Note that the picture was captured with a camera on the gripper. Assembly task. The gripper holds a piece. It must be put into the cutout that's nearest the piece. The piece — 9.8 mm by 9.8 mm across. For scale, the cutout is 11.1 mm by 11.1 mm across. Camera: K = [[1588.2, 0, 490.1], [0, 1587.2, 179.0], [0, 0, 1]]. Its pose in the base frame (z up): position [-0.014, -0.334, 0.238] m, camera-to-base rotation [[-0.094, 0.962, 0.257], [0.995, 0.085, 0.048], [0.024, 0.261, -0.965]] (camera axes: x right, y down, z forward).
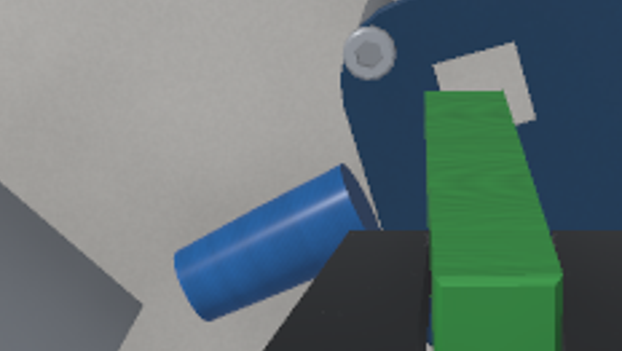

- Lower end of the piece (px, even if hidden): (464, 128)
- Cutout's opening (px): (484, 93)
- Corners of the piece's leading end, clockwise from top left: (430, 95), (498, 94), (498, 160), (430, 161)
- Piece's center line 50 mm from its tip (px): (481, 232)
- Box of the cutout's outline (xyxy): [432, 41, 536, 144]
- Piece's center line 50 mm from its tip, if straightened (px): (468, 248)
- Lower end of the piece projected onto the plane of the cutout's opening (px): (463, 110)
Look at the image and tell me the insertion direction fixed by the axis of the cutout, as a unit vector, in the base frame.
[0.00, 0.00, -1.00]
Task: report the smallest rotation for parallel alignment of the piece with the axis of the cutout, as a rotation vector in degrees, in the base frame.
[1, 2, 0]
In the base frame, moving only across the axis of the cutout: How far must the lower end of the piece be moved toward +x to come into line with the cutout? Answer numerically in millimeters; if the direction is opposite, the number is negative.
-3
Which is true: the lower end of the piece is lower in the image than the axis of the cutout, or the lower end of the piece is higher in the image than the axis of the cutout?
Lower
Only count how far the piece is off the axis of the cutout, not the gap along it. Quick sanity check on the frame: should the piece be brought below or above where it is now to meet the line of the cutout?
Above
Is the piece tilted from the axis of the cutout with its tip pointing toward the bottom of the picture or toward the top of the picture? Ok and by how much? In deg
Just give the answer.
Down, 2°
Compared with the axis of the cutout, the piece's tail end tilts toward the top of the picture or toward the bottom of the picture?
Up
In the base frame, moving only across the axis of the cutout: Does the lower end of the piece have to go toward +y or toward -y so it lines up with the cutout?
+y
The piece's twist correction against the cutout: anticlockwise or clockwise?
The twist correction is anticlockwise.
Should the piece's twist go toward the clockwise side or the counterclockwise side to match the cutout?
counterclockwise
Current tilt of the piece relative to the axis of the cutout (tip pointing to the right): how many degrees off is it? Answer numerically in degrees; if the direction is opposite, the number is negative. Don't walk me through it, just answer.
-1
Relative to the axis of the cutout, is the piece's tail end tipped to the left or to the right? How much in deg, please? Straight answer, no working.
Right, 1°
